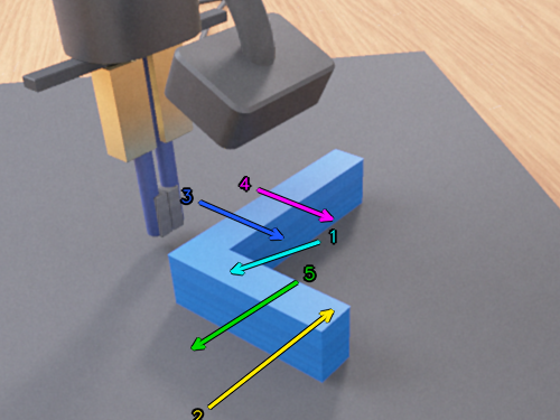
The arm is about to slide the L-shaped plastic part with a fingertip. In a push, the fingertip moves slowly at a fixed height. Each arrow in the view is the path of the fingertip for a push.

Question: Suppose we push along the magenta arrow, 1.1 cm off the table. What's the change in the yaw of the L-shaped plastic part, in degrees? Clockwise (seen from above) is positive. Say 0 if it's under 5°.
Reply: 20
